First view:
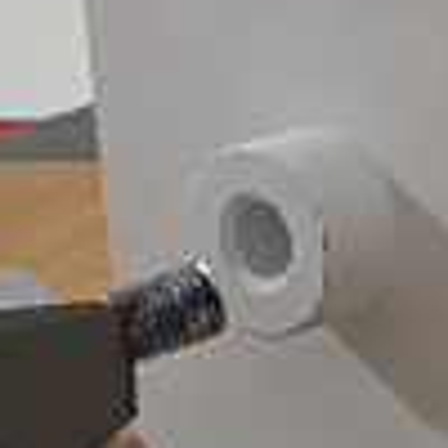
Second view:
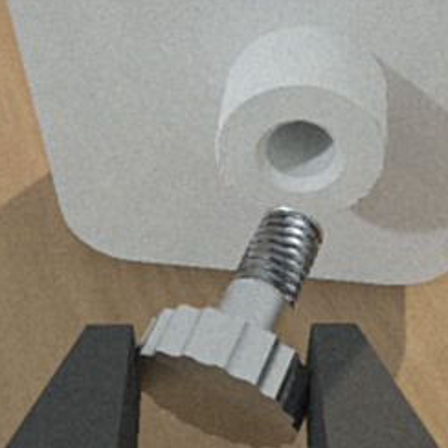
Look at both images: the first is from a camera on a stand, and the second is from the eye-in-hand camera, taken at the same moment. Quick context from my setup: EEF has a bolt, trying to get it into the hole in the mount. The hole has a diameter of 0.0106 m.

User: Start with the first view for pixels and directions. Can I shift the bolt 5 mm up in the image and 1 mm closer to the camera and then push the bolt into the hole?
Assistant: Not yet. Swing the bolt's back end 17 deg closer to the camera, pivoting on its tip. Then make that move, and push it straight in.
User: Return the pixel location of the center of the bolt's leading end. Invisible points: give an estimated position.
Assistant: [208, 298]
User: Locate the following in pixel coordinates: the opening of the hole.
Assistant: [254, 243]
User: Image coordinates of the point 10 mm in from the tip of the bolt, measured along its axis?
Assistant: [139, 322]
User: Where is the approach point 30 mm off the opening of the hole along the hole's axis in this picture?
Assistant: [79, 295]
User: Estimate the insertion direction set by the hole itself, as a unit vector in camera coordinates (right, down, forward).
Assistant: [0.73, -0.24, 0.64]
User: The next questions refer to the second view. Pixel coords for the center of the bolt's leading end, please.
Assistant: [293, 227]
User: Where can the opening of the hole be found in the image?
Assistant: [299, 157]
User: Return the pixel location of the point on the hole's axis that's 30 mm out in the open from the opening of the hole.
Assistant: [284, 316]
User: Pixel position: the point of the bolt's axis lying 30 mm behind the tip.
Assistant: [214, 398]
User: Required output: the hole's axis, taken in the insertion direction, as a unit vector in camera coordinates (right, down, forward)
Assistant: [0.11, -0.83, 0.54]
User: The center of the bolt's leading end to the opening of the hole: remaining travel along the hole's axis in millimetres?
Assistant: 9 mm
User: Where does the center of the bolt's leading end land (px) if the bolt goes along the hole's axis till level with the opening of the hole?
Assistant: [297, 184]
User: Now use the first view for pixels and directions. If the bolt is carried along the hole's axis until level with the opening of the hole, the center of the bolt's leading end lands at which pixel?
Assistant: [259, 282]
